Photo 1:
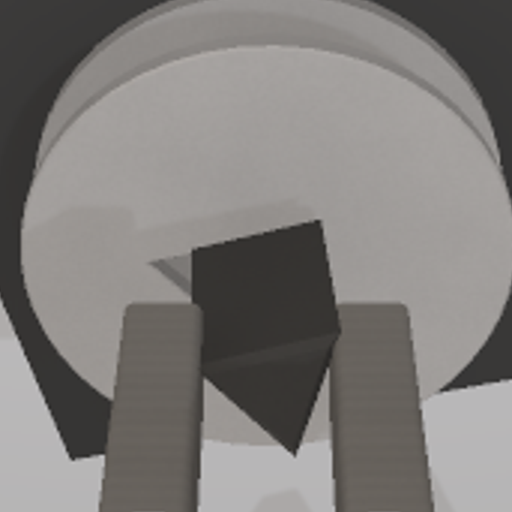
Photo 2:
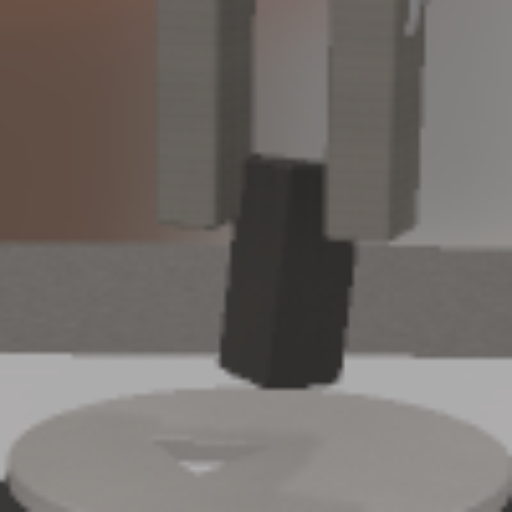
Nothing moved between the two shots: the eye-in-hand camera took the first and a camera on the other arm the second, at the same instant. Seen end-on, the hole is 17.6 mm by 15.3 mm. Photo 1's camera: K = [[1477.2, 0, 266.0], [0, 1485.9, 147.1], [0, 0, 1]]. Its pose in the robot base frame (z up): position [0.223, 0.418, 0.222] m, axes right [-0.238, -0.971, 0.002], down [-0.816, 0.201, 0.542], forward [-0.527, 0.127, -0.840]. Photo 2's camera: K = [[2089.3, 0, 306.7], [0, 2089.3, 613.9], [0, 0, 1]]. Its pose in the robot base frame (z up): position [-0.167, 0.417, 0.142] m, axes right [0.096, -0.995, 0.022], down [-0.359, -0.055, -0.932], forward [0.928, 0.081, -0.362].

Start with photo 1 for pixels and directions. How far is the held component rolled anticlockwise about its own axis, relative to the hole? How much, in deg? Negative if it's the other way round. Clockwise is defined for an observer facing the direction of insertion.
-1
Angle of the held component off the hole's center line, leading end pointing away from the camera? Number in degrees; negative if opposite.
9
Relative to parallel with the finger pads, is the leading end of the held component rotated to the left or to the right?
Left
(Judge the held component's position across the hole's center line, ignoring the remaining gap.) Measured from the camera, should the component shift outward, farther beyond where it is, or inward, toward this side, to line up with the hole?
Outward
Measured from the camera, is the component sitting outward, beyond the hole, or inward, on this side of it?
Inward
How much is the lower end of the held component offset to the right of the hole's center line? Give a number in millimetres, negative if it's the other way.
6.0
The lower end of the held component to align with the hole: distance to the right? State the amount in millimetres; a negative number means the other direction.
-6.0
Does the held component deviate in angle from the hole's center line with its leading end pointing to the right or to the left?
Left
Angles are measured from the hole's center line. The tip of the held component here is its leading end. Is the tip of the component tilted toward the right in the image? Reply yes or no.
no
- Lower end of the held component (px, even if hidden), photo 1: [264, 263]
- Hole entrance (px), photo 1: [219, 279]
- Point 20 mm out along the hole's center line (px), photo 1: [216, 377]
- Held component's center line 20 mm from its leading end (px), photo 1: [272, 343]
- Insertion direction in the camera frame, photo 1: [0.00, -0.54, 0.84]
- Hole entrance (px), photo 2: [208, 451]
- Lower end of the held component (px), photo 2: [274, 383]
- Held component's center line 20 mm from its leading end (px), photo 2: [291, 236]
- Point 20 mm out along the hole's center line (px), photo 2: [209, 305]
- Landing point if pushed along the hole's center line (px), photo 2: [273, 439]
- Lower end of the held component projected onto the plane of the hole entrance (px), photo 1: [264, 228]
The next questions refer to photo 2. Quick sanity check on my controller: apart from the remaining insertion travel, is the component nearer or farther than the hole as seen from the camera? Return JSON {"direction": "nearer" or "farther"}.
{"direction": "farther"}
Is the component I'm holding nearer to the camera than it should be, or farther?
It's farther than it should be.
